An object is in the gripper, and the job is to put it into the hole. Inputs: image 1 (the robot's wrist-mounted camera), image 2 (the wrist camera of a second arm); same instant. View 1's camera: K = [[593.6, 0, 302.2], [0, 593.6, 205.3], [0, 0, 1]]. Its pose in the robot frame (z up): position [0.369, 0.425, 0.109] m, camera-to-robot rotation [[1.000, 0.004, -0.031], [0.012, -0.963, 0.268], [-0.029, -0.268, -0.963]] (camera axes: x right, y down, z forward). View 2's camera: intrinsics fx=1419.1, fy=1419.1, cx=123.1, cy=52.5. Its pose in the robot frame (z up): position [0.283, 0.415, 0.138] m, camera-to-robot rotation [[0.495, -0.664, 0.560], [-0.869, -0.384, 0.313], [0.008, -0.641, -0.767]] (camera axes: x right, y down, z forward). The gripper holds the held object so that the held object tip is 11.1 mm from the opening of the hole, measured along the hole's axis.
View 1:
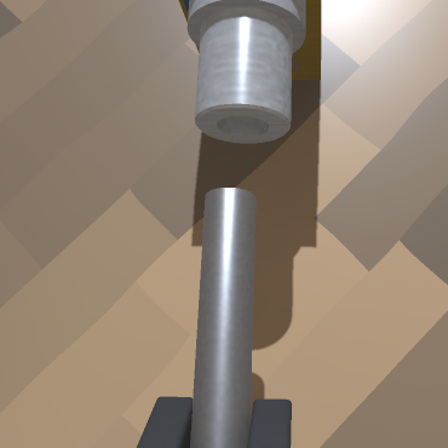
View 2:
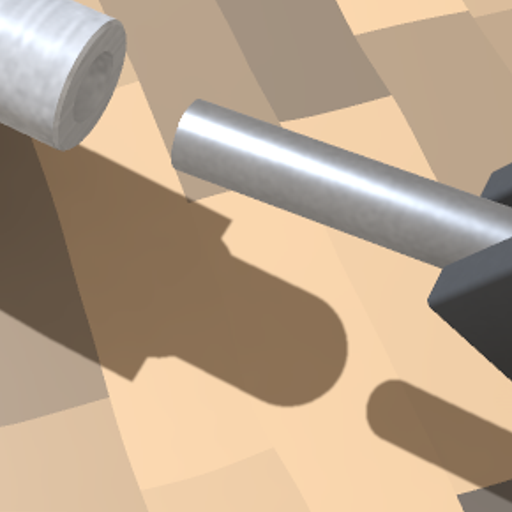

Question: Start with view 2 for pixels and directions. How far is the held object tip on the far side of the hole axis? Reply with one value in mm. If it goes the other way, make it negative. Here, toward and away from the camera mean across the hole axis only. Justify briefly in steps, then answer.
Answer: View 2: tip at (188, 134), hole at (93, 87)
View 1: tip at (230, 197), hole at (242, 126)
Let g be the gap along the axis, d the offset away from view 2's camera, and s the offset downward in view 2
s ≈ 0.3 mm
In view 2 it looks 10.1 mm out along the axis: 0.95 g + 0.32 d = 10.1
In view 1 it looks -1.3 mm across the axis (right is positive): 0.67 d - 0.74 s = -1.3
Solving: g = 11.2 mm, d = -1.6 mm
Answer: -1.6
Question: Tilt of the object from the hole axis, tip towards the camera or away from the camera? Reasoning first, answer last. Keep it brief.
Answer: If it were straight, the object would be seen about 76° from end-on
It's seen about 71° from end-on
Its back end leans 76 - 71 = 5° towards the camera, so its tip points away from the camera
Answer: away
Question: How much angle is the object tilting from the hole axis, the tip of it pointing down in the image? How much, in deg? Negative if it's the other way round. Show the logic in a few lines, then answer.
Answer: Tip at (188, 134)
20 mm back along its center line: (387, 206)
If it were straight, that would be at (383, 223)
The difference has a component of 17.0 px up in the image
At about 11.12 px/mm, that's 17.0 / 11.12 = 1.5 mm
Its back end leans asin(1.5 / 20) = 4° that way, so its tip points down in the image
Answer: +4
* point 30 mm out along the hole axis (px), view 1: (234, 335)
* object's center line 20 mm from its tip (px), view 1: (224, 342)
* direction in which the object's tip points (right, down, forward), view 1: [0.00, -0.93, 0.37]
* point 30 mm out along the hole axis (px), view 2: (375, 215)
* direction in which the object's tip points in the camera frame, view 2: [-0.87, -0.30, 0.38]
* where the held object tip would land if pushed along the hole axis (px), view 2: (87, 88)
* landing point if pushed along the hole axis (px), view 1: (234, 124)
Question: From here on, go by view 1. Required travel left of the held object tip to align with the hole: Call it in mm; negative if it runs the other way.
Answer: -1.3
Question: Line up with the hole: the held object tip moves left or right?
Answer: right
